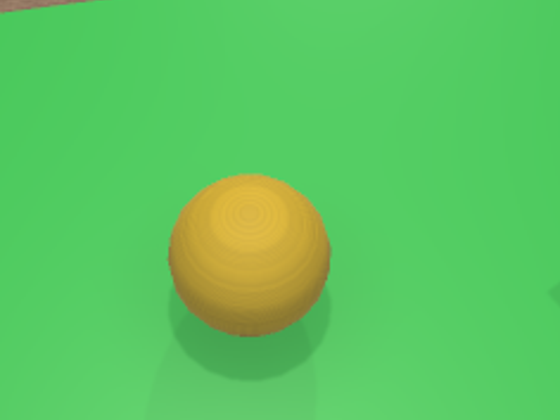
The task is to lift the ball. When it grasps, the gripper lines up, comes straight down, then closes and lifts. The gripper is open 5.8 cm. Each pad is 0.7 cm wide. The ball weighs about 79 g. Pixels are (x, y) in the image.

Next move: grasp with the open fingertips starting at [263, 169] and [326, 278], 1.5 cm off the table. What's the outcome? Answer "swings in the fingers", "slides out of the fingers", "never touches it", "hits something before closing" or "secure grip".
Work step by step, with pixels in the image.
Way in: a finger hits the ball at [323, 243].
Answer: hits something before closing
